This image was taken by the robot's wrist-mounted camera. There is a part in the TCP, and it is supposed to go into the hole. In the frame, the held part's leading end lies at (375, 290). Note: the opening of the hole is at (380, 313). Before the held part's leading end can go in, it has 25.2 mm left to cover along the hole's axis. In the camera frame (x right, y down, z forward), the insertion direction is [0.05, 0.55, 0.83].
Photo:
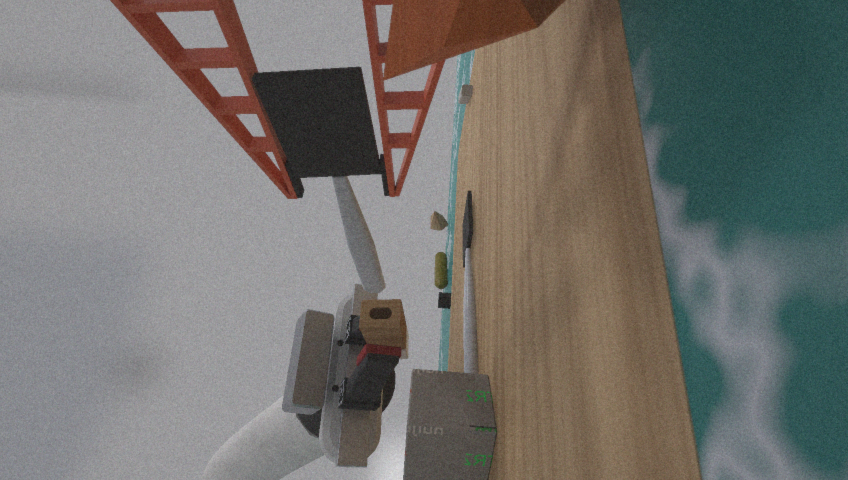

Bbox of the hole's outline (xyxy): [369, 307, 391, 319]
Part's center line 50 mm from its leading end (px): (357, 231)
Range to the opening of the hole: 23.9 cm
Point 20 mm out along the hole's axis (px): (375, 297)
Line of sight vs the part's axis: 30.3°
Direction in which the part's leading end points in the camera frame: [0.06, 0.58, 0.81]
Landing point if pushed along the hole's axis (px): (381, 310)
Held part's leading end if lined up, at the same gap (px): (374, 293)
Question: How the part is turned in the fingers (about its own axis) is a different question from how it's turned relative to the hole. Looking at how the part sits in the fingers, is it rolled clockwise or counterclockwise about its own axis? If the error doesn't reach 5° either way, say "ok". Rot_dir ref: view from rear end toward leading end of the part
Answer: ok
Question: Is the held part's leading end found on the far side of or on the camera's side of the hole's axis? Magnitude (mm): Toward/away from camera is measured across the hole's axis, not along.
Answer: Far side, 1.3 mm
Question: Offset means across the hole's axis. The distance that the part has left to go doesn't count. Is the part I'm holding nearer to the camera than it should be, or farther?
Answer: It's farther than it should be.
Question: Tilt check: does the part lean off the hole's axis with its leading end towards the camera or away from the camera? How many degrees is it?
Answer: Towards, 2.0°
